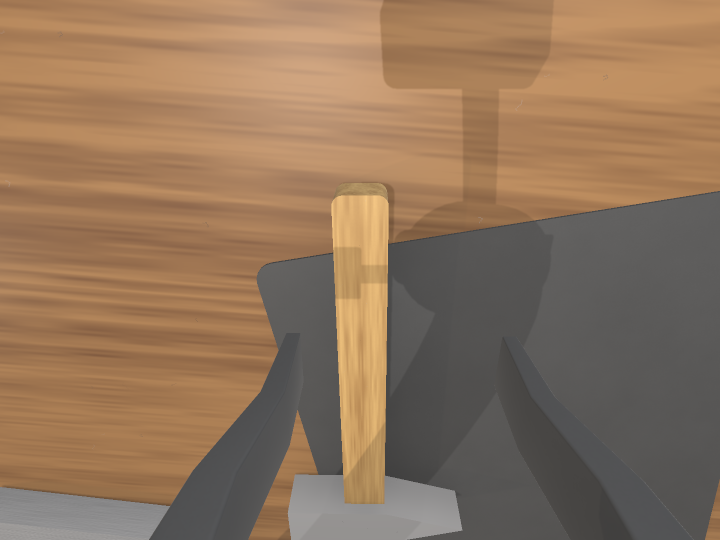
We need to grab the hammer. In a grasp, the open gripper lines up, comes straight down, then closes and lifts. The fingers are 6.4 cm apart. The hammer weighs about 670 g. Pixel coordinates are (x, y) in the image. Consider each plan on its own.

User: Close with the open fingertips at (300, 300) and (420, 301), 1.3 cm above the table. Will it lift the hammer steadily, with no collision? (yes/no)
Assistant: no

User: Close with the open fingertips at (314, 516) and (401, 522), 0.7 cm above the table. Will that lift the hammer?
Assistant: No.
